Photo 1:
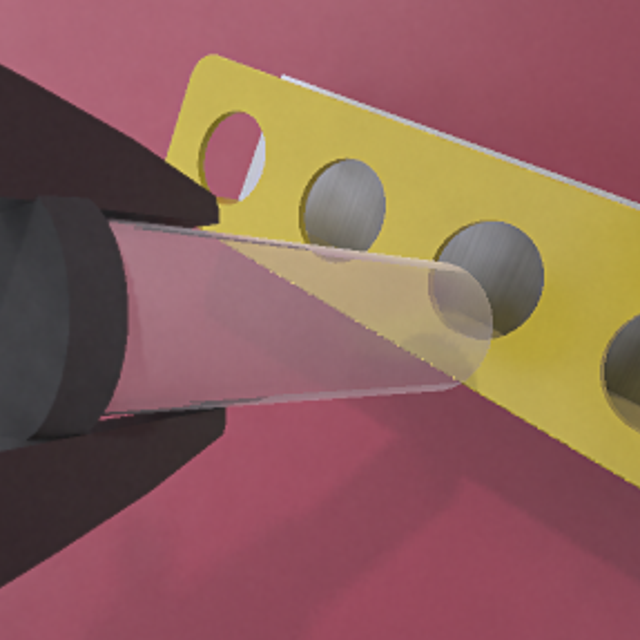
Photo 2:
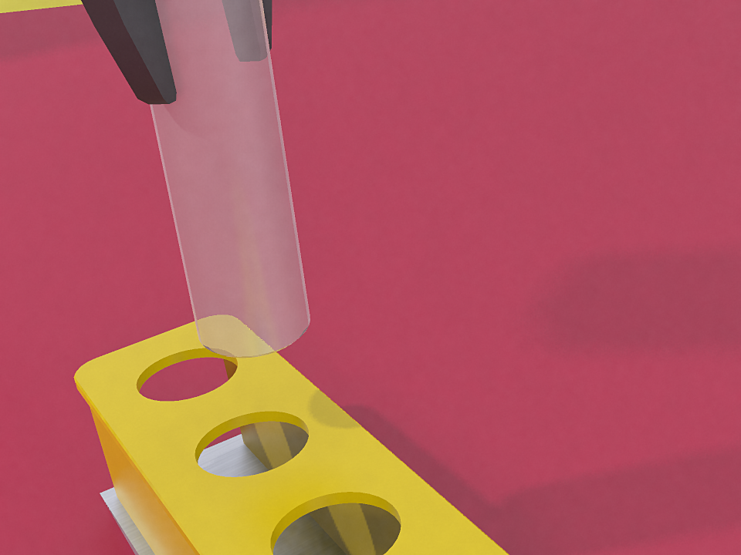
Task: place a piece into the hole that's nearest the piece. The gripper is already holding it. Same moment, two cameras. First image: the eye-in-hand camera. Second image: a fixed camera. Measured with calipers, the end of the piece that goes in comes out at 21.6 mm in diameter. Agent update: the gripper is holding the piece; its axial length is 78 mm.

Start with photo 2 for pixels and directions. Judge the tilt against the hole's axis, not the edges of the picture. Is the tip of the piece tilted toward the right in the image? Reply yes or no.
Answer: no
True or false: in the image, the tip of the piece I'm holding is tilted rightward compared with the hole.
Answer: False
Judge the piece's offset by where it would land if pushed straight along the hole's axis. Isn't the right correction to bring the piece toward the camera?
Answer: Yes
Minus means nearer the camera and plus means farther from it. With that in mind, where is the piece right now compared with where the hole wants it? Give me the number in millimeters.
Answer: +6.4 mm
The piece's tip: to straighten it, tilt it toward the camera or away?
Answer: Toward, by 5°.
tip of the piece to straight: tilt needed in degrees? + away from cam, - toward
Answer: -5°
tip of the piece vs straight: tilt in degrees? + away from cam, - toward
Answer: +5°
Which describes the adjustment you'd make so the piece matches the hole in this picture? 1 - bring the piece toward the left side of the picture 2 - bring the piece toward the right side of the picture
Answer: 1
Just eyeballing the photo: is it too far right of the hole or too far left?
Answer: It's too far right.
